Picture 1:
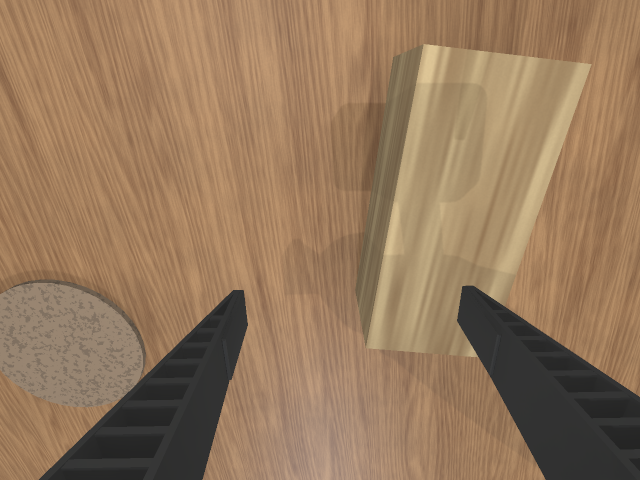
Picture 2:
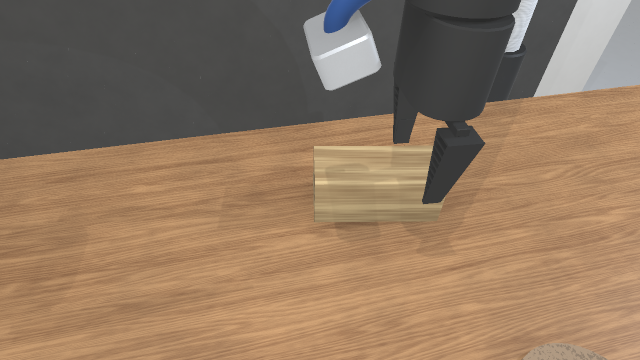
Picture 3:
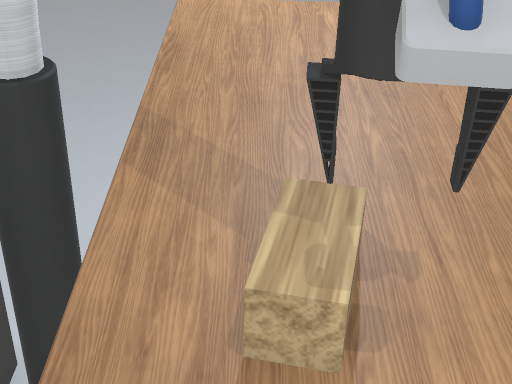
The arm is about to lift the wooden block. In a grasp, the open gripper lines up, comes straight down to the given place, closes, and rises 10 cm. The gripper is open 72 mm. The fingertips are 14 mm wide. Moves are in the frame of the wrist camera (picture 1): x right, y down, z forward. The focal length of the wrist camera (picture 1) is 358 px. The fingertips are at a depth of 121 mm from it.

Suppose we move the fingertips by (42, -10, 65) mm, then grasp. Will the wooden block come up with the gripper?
Yes.

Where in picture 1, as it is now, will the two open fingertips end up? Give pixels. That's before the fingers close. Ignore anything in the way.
(352, 264) and (491, 261)

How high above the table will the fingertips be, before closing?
20 mm
